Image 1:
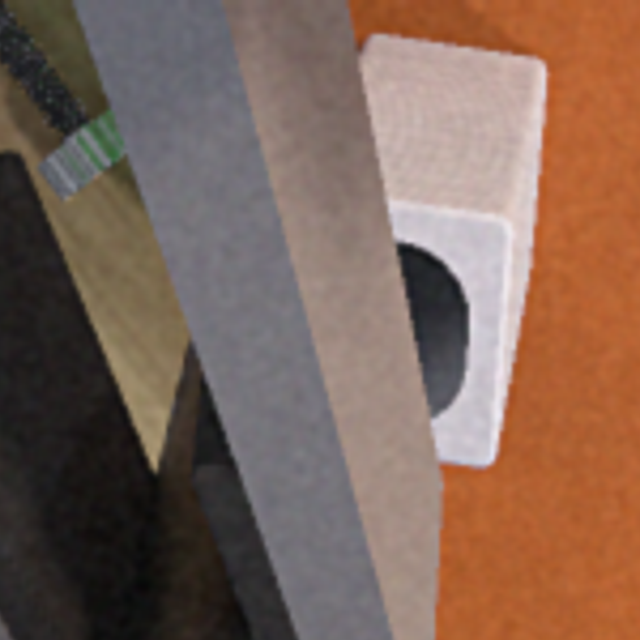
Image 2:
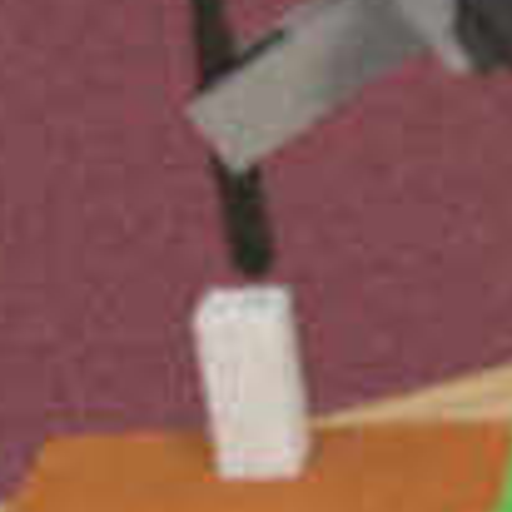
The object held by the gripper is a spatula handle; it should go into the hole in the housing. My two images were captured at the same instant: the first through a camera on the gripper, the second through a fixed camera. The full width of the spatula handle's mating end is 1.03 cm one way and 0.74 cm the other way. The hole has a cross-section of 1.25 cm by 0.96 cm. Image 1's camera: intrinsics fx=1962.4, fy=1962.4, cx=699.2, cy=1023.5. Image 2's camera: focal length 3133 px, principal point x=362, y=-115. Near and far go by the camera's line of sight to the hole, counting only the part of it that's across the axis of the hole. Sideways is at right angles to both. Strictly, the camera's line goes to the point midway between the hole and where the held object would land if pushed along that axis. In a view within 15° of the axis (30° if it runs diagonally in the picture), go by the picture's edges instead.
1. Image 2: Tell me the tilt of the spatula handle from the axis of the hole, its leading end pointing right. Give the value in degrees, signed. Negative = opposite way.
1

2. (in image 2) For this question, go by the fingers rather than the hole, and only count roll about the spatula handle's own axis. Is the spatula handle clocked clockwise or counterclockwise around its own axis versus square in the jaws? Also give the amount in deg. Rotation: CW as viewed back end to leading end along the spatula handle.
8 degrees clockwise

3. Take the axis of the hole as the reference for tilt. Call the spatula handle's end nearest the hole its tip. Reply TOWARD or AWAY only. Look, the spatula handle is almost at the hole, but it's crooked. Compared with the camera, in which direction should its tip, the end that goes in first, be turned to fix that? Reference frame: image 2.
TOWARD

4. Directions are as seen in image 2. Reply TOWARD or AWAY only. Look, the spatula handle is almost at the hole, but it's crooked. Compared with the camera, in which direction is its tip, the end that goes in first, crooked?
AWAY

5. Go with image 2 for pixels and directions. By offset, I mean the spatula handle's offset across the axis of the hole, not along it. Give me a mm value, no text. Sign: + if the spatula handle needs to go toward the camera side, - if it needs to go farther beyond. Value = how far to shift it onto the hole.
7.0

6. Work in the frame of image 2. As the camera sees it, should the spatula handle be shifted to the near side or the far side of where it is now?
the near side
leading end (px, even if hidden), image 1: x=267, y=303
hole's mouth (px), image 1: x=395, y=335
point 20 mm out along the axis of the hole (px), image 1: x=355, y=466
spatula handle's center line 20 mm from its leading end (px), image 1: x=243, y=437
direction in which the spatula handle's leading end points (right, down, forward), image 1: [-0.10, -0.65, 0.75]
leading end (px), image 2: x=256, y=273
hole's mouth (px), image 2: x=240, y=302
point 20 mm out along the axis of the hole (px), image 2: x=226, y=215
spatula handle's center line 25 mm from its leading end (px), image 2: x=236, y=170
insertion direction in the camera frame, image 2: [0.13, 0.95, 0.28]
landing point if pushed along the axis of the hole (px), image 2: x=258, y=286
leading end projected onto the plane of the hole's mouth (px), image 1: x=275, y=285
